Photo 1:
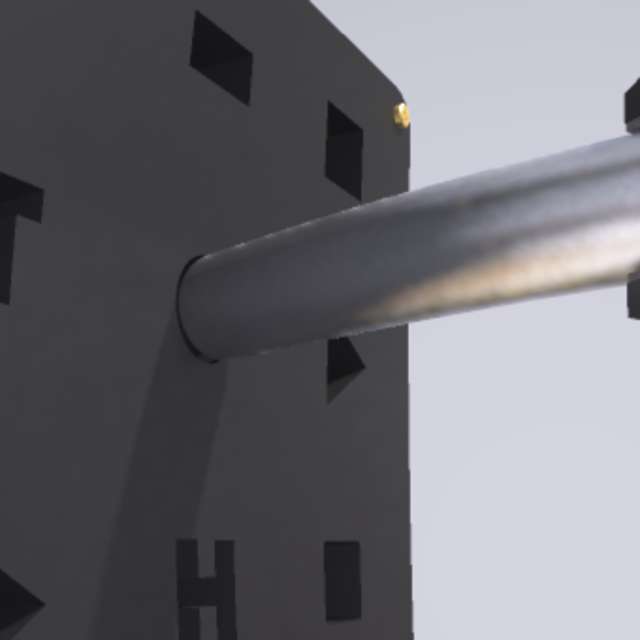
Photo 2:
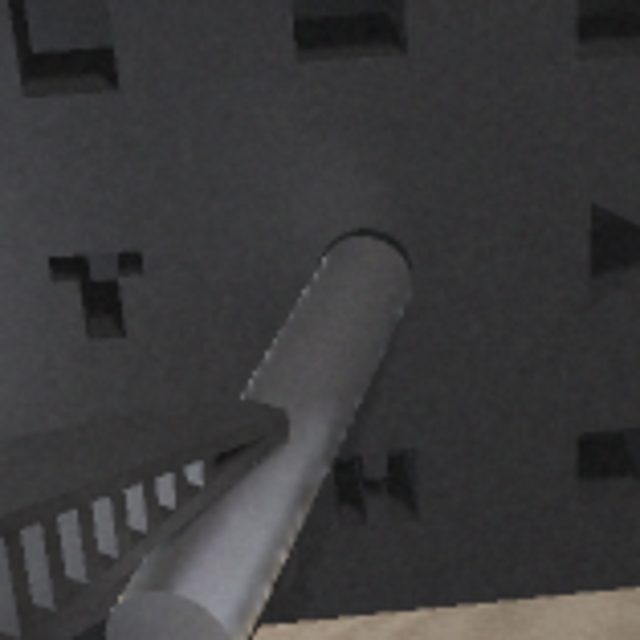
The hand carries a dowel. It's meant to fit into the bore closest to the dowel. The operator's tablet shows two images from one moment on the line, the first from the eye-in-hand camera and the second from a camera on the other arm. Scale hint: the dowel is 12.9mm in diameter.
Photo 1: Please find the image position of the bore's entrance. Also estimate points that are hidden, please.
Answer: [207, 309]
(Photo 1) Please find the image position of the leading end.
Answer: [222, 307]
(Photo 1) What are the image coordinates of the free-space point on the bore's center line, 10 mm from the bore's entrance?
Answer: [279, 298]
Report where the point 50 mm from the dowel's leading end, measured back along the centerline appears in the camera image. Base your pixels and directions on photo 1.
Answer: [587, 218]
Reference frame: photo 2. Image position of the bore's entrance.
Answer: [364, 274]
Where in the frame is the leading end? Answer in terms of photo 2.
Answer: [365, 281]
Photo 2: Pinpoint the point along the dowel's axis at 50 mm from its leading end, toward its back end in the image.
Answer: [271, 456]
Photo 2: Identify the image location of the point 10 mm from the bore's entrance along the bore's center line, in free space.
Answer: [372, 303]
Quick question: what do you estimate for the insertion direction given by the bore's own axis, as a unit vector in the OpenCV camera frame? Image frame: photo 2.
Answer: [-0.13, -0.54, 0.83]
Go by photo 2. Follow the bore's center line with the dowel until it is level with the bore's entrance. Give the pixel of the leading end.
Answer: [363, 275]
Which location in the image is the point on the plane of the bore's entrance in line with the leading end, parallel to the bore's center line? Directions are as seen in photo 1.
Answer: [207, 309]
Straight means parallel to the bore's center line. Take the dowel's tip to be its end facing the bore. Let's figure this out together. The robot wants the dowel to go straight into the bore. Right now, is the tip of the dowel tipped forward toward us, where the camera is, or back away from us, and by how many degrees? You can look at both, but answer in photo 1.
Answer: Back away from us, 18 degrees.
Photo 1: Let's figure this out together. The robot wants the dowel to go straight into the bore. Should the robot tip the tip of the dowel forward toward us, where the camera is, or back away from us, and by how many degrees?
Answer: Forward toward us, 18 degrees.
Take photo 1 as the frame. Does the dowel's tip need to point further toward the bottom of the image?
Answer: No
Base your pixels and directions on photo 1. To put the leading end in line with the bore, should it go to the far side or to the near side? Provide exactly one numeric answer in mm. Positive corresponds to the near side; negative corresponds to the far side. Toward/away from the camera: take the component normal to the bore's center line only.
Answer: 0
